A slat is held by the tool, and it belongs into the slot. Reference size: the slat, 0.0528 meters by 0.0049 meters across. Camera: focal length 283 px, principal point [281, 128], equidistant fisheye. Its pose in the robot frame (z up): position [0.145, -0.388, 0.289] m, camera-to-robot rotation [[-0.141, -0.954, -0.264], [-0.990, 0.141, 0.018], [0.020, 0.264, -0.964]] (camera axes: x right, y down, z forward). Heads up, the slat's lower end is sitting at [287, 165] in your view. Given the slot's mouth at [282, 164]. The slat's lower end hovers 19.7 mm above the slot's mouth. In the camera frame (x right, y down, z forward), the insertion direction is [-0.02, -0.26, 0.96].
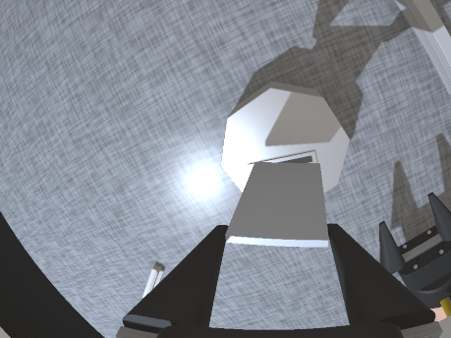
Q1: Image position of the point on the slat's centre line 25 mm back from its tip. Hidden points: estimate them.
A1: [285, 179]

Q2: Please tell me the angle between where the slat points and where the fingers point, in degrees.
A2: 6

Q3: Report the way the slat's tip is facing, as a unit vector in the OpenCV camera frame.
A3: [0.08, -0.29, 0.96]

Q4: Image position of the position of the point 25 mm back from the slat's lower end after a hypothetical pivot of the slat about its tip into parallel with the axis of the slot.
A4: [288, 178]

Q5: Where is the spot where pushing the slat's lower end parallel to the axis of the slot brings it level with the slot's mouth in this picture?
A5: [286, 156]

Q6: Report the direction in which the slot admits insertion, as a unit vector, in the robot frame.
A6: [0.00, 0.00, -1.00]

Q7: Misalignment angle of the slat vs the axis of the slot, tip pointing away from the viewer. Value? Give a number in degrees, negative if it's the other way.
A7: -1

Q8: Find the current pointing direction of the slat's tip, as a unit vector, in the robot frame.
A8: [0.01, -0.10, -0.99]

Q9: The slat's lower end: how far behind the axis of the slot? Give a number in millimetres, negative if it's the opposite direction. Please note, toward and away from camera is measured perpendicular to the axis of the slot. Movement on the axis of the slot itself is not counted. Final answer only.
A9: -7.3

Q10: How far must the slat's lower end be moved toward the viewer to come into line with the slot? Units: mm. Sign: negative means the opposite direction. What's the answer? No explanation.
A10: -7.3

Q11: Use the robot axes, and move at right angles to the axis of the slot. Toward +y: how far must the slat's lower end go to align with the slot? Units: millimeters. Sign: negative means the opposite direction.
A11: 4.6

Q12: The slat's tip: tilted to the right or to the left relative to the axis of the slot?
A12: right

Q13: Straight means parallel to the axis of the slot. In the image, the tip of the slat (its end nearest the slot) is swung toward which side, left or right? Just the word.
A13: right

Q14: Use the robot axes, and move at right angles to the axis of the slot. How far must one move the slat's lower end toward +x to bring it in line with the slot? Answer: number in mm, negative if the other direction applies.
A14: -7.0

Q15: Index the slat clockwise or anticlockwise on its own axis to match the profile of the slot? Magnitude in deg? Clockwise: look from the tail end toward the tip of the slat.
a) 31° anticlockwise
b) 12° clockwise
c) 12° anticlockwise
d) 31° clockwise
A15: c

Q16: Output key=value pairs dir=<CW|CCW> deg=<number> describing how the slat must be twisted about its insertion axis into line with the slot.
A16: dir=CCW deg=12
